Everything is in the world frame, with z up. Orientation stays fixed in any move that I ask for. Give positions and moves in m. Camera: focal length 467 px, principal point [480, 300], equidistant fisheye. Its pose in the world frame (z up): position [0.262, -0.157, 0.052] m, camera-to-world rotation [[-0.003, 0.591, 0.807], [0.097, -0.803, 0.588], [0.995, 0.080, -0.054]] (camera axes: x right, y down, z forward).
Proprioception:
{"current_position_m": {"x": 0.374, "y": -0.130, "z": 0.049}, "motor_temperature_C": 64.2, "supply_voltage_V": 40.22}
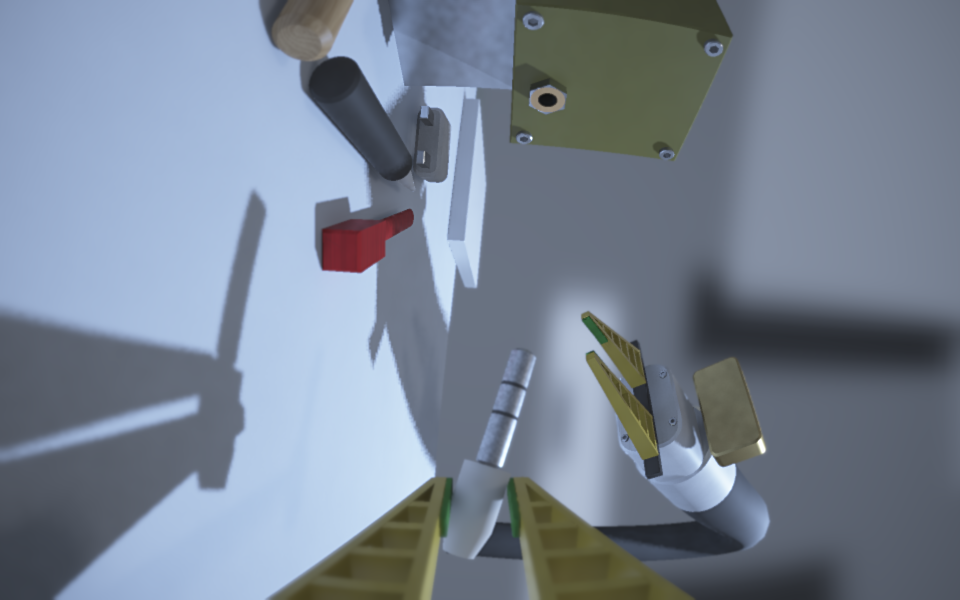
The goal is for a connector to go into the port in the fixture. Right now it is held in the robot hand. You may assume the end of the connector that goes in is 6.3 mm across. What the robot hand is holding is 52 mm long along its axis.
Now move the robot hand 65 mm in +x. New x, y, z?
{"x": 0.439, "y": -0.130, "z": 0.049}
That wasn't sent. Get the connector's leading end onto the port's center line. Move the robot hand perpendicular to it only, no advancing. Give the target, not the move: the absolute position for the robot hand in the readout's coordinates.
{"x": 0.373, "y": -0.130, "z": 0.053}
